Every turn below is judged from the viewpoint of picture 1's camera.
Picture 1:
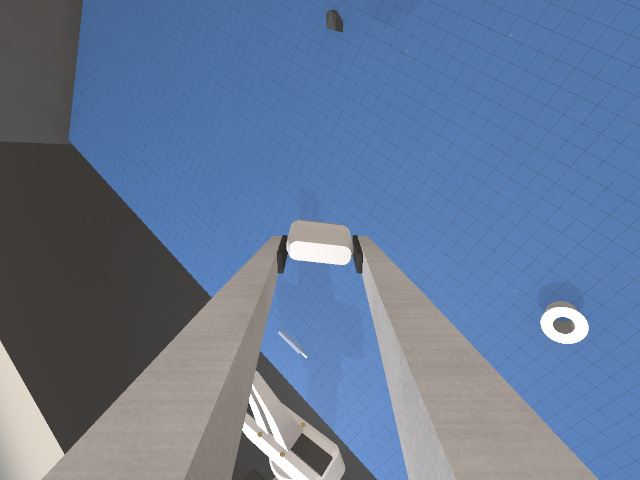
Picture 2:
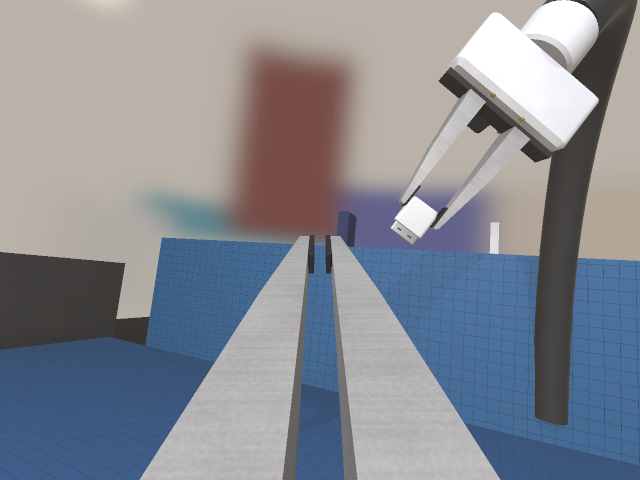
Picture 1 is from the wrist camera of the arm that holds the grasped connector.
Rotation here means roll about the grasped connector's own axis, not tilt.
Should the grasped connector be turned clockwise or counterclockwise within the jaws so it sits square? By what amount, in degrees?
Counterclockwise, 6.8°

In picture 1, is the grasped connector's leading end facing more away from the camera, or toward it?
Away
